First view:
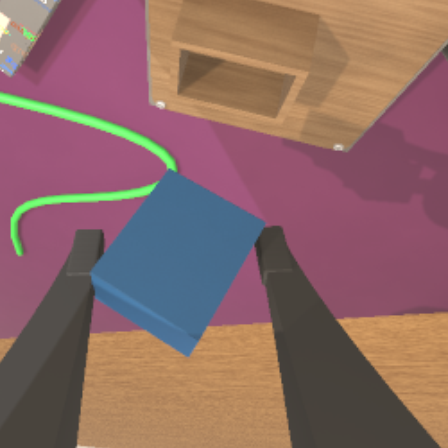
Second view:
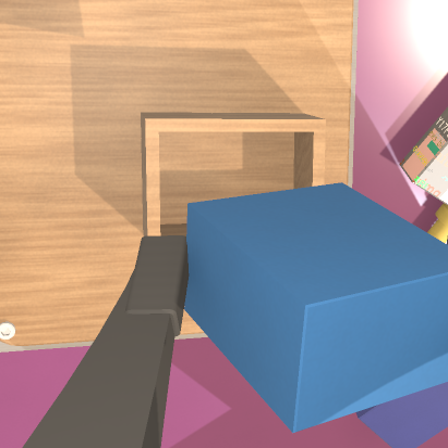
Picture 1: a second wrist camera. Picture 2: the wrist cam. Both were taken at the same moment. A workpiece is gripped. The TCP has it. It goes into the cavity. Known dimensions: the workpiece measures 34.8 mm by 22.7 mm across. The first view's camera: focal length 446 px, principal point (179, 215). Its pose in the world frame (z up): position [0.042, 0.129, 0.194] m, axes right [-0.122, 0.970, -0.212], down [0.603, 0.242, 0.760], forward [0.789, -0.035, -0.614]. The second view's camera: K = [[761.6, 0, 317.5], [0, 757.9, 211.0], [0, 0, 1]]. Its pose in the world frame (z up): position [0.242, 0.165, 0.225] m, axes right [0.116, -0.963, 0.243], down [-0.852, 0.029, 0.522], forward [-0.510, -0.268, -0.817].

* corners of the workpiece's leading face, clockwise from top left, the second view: (186, 202), (341, 181), (330, 277), (183, 309)
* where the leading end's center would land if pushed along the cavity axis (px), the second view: (225, 199)
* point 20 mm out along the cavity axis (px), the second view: (252, 199)
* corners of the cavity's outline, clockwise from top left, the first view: (180, 48), (296, 76), (275, 118), (177, 95)
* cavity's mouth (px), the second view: (238, 185)
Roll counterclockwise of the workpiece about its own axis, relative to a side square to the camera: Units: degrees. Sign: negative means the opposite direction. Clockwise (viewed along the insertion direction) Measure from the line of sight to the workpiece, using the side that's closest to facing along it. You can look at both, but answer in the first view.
+7
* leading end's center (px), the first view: (211, 211)
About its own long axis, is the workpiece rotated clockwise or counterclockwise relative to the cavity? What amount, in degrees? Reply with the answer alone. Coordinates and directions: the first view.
1° counterclockwise
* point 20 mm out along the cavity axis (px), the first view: (220, 132)
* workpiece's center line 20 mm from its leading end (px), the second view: (317, 286)
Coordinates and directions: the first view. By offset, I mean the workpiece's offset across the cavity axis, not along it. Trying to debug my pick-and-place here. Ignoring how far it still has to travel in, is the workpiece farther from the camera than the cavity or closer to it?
Closer
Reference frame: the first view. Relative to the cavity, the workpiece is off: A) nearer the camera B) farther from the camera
A
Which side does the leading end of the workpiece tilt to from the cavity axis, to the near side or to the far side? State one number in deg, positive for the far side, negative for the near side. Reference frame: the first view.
+12
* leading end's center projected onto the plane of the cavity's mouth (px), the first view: (241, 83)
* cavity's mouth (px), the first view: (231, 86)
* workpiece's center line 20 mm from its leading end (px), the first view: (180, 258)
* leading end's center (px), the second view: (265, 243)
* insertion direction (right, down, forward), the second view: [-0.27, -0.19, 0.94]
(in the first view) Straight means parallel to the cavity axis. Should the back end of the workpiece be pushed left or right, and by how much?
Right, 17°
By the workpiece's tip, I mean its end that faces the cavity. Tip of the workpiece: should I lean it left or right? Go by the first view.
Left.
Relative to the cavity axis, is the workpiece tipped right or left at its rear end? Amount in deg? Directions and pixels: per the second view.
17° right
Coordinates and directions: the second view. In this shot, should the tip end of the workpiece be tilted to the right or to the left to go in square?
It should be tilted to the right.
